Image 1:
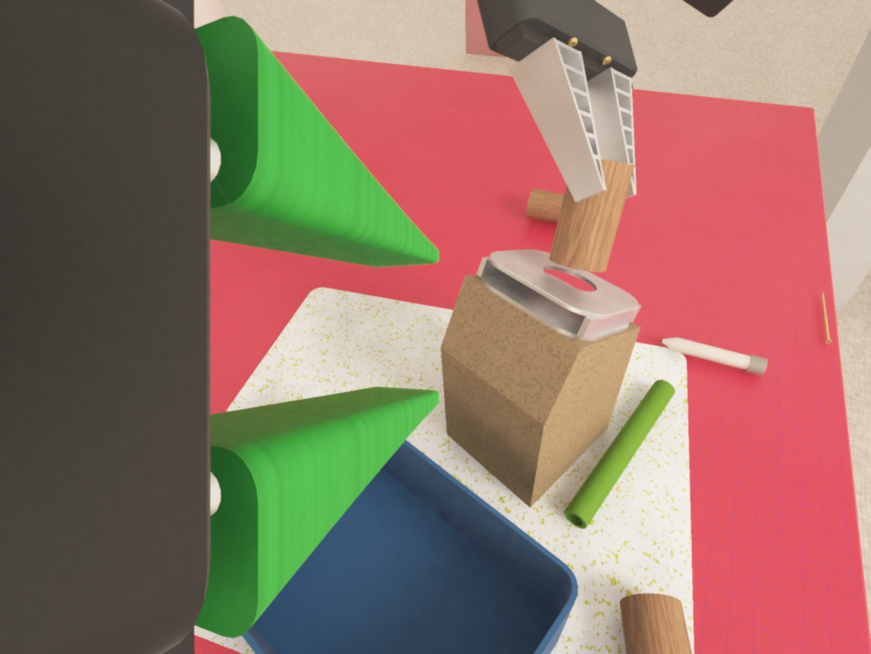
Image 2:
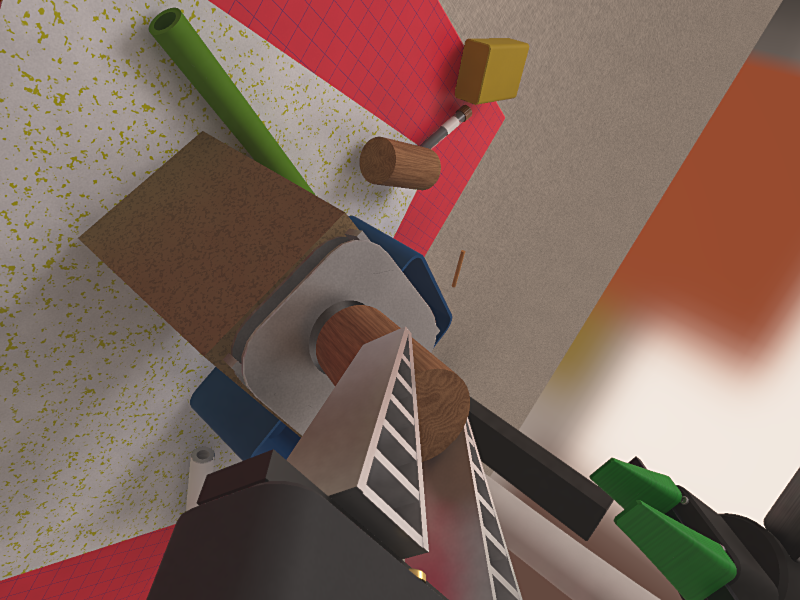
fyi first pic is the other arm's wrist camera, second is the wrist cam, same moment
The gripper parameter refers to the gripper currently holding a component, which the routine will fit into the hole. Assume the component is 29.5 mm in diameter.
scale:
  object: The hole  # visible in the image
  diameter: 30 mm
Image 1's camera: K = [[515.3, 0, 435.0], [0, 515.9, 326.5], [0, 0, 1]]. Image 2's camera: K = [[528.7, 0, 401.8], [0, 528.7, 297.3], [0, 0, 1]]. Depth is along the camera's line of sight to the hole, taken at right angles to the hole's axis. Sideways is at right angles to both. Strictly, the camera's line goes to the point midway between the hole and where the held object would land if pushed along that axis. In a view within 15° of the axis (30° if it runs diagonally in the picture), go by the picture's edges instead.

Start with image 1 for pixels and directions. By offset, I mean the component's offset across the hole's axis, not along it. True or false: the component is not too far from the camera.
False
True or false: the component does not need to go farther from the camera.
True
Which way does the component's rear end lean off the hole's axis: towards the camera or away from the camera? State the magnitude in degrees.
away, 4 degrees
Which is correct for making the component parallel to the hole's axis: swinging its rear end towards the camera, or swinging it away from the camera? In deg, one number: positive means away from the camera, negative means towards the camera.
-4
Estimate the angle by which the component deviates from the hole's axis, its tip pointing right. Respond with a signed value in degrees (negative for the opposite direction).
+9
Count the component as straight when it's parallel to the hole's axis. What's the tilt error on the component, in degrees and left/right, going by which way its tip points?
9° right
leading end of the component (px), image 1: (577, 264)
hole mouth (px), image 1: (569, 278)
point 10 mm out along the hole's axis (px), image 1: (577, 261)
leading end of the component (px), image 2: (355, 343)
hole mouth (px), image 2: (345, 339)
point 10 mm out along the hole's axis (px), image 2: (359, 346)
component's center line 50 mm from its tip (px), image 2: (421, 412)
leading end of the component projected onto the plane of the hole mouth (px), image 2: (344, 337)
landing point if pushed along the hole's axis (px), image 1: (570, 278)
